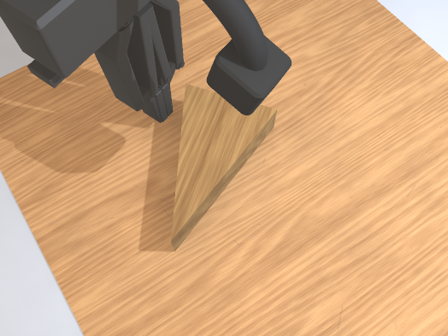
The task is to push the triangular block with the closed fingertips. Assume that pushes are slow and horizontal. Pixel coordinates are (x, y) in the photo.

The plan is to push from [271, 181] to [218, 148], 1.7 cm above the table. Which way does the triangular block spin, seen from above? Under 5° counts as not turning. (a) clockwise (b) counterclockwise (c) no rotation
c
